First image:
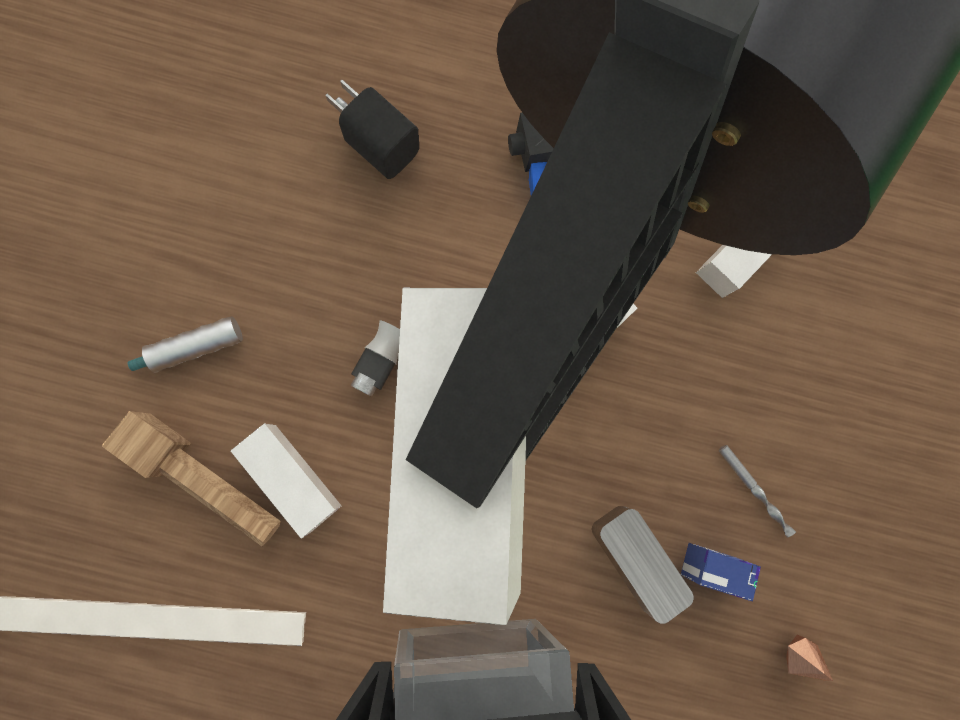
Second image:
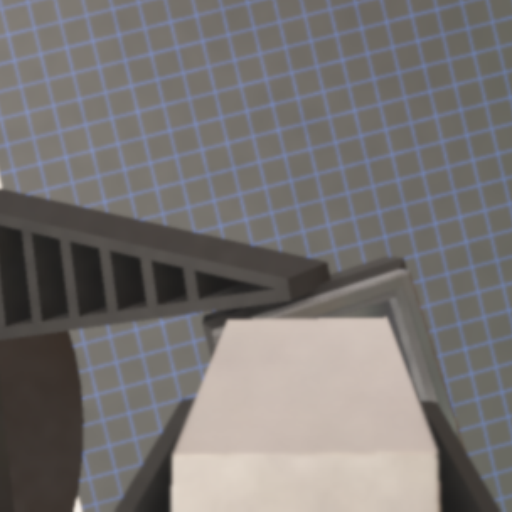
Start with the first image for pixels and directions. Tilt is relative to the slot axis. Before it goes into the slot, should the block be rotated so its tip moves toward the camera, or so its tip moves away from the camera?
It should be rotated so its tip moves toward the camera.
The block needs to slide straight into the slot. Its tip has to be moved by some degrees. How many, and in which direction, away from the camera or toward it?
6 degrees, toward the camera.
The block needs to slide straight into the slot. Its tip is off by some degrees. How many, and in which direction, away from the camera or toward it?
6 degrees, away from the camera.
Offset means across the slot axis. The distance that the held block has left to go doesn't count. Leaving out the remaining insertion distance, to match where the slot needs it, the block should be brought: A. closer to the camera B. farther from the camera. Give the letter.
B
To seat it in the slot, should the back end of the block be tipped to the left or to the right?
left
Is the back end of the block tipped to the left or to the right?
right
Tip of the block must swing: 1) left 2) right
2
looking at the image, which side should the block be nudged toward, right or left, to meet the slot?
right
